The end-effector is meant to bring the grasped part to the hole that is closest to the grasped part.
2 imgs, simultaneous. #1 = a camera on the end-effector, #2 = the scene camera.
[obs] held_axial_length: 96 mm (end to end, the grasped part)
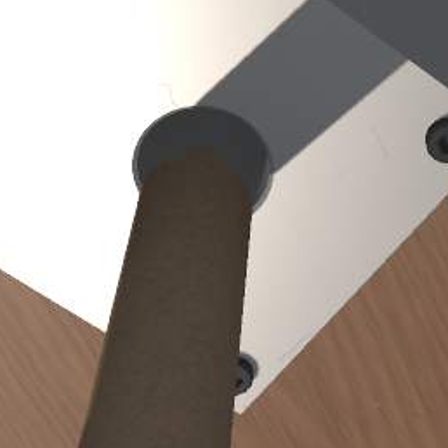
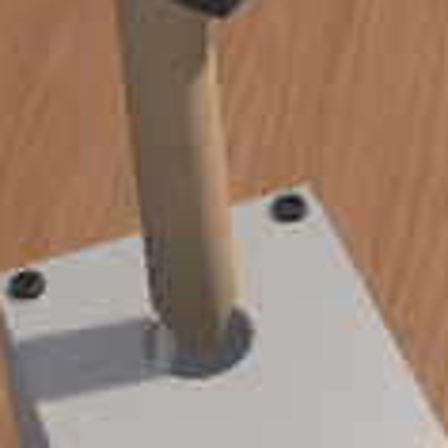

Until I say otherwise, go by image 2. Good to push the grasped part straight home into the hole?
Yes. It's lined up and straight, so guide it straight in.
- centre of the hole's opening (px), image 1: (203, 169)
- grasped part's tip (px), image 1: (201, 173)
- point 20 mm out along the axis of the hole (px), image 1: (190, 246)
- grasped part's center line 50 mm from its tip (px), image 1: (162, 402)
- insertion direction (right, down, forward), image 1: [0.00, -0.48, 0.88]
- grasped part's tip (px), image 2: (198, 332)
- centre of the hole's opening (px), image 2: (197, 337)
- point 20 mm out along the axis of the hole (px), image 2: (188, 248)
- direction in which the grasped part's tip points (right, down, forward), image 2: [0.05, 0.86, 0.51]
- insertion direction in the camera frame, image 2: [0.05, 0.86, 0.51]
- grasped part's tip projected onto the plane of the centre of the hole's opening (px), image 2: (198, 337)
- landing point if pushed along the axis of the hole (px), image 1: (201, 169)
